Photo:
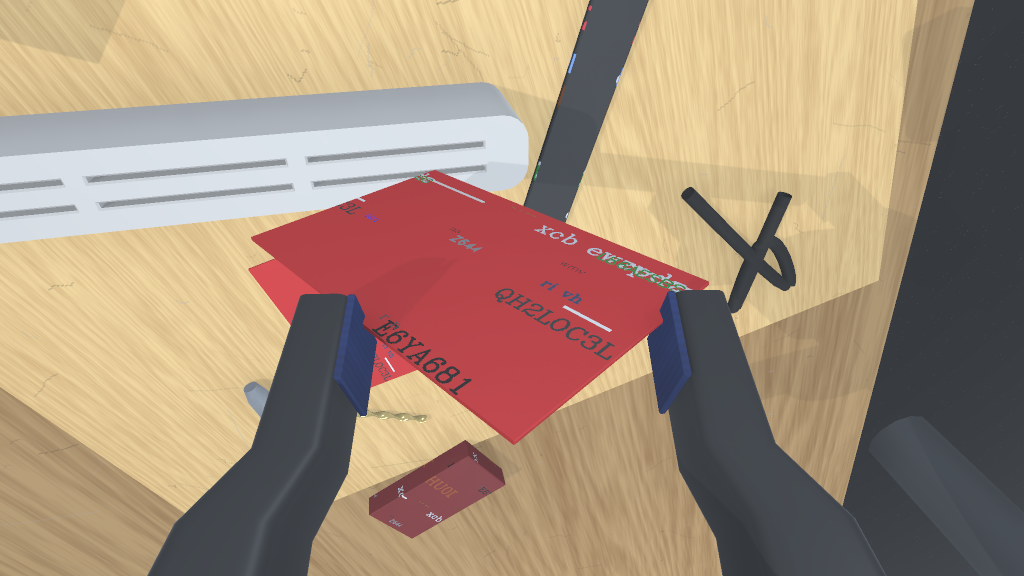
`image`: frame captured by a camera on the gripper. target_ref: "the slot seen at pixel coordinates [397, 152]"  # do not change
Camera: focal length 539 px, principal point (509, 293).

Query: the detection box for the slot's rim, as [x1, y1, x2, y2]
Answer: [309, 142, 481, 163]

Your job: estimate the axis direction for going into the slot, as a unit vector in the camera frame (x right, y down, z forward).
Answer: [-0.21, -0.58, 0.79]

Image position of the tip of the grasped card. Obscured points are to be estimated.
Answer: (352, 201)

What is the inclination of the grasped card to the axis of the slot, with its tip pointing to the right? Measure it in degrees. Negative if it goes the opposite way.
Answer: -32.2

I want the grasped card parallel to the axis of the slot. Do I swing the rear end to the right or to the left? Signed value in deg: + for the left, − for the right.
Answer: 32.2

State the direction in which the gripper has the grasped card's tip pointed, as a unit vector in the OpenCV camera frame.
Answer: [-0.71, -0.39, 0.59]

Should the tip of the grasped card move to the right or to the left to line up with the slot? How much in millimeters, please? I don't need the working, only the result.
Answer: Right, 13.2 mm

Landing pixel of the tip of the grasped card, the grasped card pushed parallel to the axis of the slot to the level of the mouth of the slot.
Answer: (354, 153)

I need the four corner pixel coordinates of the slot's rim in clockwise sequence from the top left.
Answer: (309, 158), (481, 142), (481, 147), (310, 163)

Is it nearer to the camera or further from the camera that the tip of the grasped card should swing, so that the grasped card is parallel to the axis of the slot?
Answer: Nearer

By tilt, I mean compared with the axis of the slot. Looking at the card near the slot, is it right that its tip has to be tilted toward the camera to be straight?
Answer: Yes
